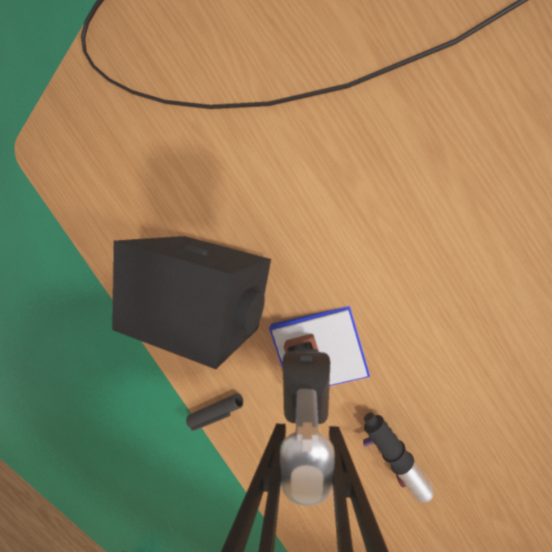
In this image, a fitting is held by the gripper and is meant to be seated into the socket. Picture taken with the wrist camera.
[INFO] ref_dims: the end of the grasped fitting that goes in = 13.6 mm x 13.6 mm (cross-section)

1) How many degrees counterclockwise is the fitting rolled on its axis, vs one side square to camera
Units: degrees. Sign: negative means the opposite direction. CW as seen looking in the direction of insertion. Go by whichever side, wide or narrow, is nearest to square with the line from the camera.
-0.9
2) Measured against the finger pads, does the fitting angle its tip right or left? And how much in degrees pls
left, 1.1 deg
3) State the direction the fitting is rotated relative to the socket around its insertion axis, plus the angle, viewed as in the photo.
clockwise, 17.7°
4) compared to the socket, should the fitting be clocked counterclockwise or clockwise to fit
counterclockwise
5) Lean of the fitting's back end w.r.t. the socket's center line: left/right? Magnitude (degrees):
right, 4.1 deg
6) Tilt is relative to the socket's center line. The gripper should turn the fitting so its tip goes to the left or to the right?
So the tip goes to the right.
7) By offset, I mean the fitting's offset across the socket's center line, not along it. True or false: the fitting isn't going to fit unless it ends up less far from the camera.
False
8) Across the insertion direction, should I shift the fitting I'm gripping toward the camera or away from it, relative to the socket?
I should shift it away from the camera.
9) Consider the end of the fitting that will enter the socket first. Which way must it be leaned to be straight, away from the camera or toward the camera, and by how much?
Away from the camera, 8.8°
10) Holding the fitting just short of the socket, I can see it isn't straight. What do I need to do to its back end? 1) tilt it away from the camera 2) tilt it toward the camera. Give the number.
2
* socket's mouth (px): (302, 355)
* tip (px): (305, 357)
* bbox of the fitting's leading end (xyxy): [295, 348, 316, 366]
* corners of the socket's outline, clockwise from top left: (287, 347), (310, 341), (317, 364), (294, 369)
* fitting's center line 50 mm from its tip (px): (306, 433)
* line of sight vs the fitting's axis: 34.7 deg
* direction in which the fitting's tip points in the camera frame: [0.05, -0.32, 0.94]
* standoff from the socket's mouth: 6 mm
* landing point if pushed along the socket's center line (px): (306, 353)
